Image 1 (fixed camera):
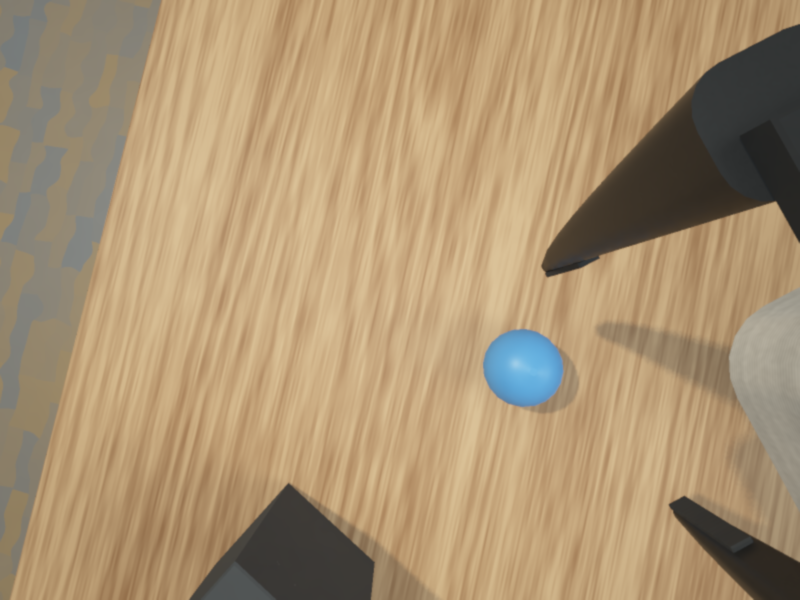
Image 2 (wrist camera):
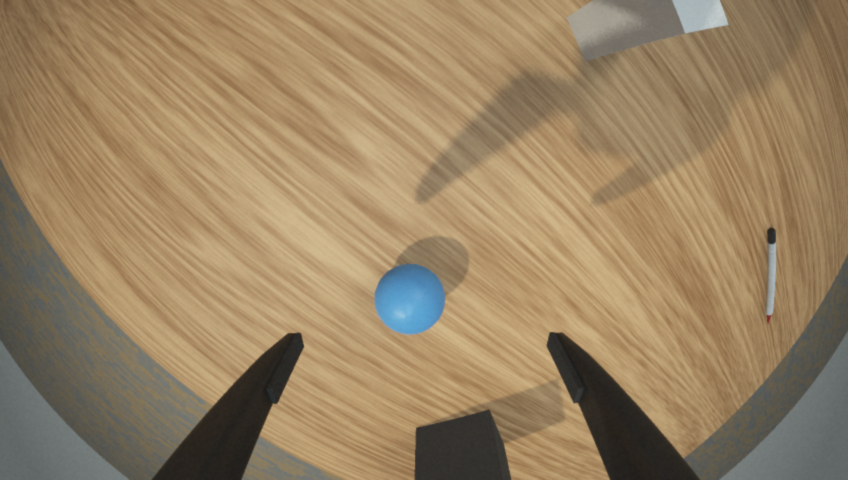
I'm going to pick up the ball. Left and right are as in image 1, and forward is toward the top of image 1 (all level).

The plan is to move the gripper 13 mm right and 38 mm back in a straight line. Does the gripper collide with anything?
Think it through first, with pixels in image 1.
Path of the gripper's tip: (614, 385) to (651, 488)
Height above the table: 80 mm to 80 mm
Nothing is in the way.
Answer: No.
